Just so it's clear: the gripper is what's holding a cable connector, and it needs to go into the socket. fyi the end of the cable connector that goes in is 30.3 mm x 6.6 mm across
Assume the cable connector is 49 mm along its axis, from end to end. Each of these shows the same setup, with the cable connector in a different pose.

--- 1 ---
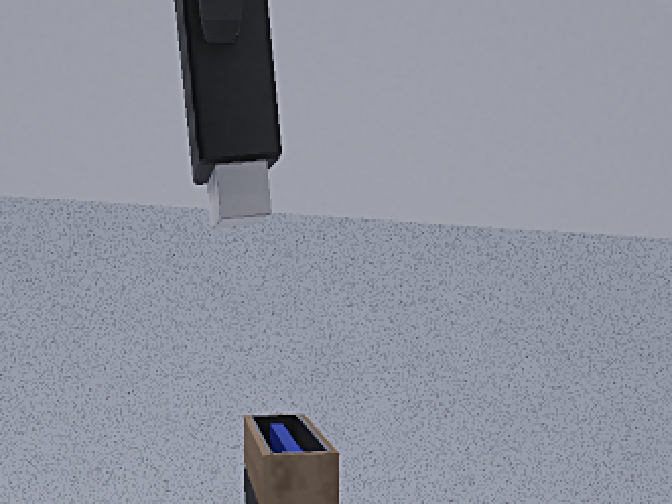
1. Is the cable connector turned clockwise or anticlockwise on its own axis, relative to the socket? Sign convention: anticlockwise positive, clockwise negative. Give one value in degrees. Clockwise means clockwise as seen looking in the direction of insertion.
0

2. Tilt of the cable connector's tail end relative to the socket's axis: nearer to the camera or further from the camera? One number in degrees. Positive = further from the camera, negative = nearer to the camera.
-1
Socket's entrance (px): (285, 431)

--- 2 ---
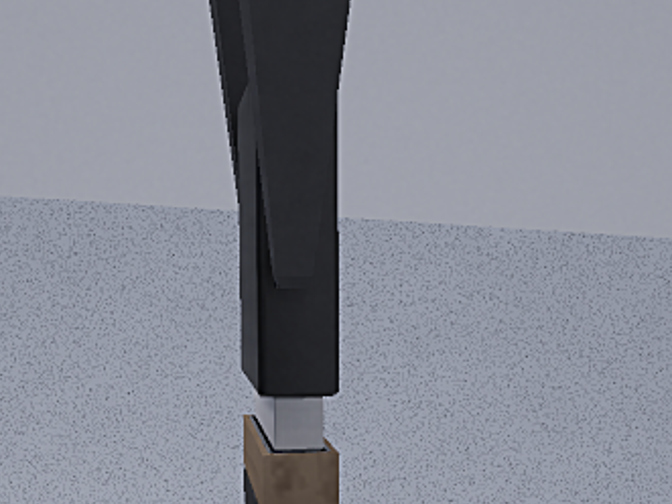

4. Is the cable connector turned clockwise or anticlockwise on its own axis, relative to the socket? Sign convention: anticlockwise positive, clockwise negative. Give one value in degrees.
0

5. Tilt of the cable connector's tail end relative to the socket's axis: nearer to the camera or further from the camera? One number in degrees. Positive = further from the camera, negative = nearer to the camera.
0
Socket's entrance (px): (285, 431)

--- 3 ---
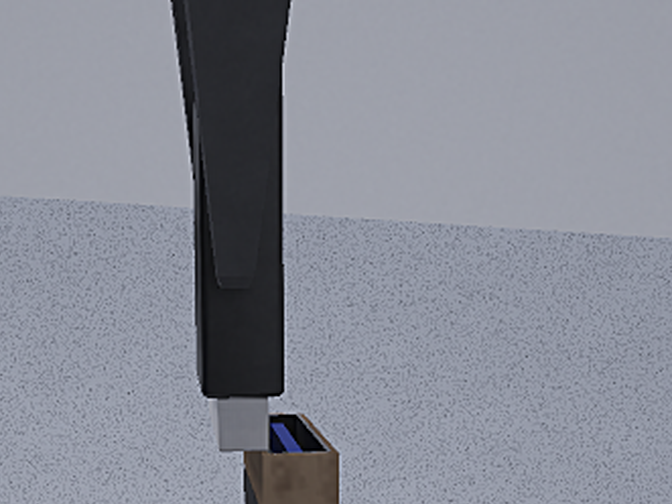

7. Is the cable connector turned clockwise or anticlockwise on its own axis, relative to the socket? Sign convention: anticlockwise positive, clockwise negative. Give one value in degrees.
0

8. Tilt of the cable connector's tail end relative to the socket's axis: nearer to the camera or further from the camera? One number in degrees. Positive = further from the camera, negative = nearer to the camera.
0
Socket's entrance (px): (285, 431)

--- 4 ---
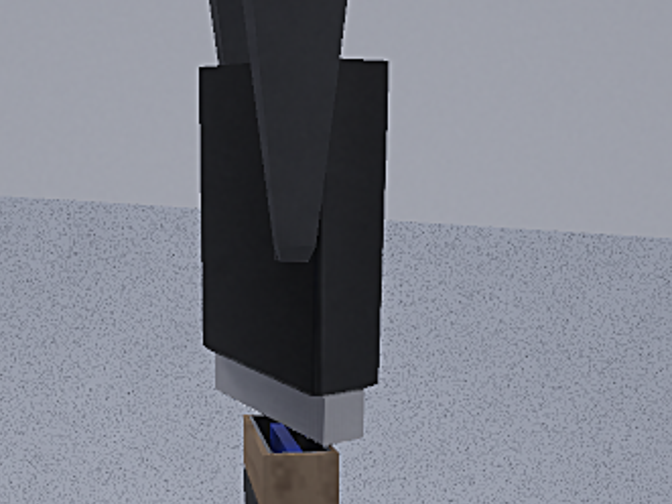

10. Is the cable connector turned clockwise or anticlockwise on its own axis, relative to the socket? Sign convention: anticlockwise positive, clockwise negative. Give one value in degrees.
+26

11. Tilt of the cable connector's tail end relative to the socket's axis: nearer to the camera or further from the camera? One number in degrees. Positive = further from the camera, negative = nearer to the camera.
-9
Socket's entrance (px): (285, 431)

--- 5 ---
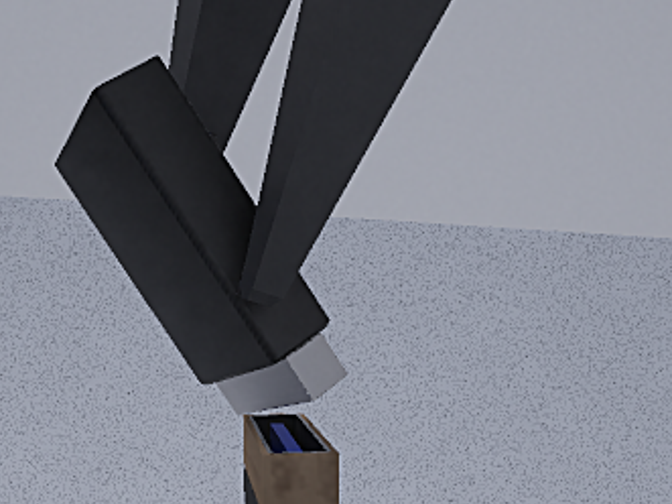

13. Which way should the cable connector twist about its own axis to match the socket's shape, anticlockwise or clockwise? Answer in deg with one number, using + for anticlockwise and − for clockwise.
-20

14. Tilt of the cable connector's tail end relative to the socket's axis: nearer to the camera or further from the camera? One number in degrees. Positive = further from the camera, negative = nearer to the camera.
-3
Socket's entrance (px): (285, 431)

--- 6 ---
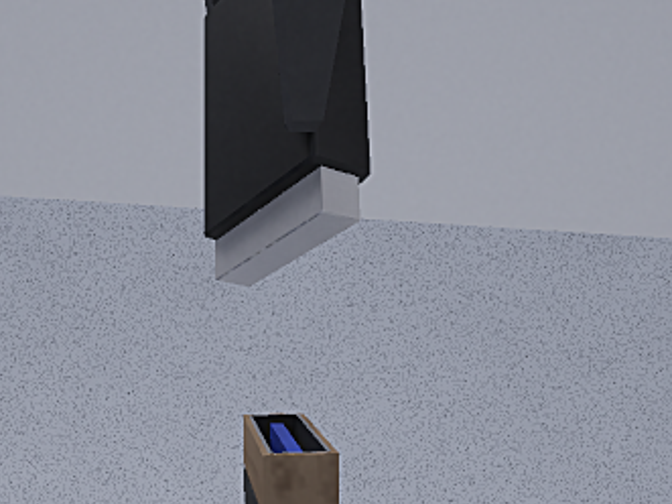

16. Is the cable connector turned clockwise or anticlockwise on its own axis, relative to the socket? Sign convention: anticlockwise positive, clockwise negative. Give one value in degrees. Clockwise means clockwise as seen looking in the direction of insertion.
+26

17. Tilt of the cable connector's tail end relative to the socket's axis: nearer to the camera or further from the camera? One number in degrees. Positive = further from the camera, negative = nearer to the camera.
+22
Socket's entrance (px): (285, 431)

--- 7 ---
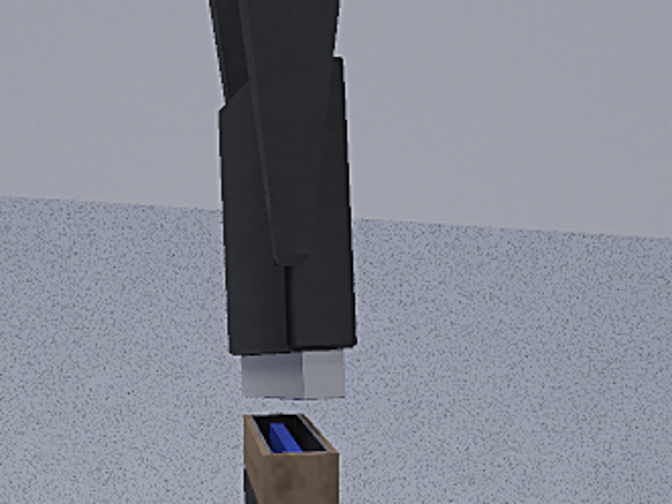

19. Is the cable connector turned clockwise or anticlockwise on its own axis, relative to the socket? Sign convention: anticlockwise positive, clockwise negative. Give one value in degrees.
+13

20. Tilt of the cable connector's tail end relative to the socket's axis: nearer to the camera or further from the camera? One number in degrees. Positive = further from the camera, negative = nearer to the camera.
+6
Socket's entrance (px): (285, 431)

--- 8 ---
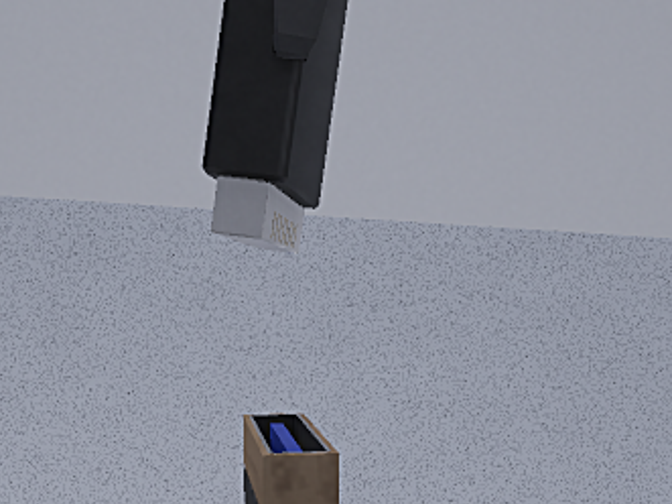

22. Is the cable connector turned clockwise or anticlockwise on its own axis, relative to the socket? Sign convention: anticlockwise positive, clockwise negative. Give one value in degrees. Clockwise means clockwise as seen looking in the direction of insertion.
-16

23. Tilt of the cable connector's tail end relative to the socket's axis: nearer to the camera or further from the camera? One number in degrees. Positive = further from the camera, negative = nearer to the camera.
+1
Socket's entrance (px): (285, 431)
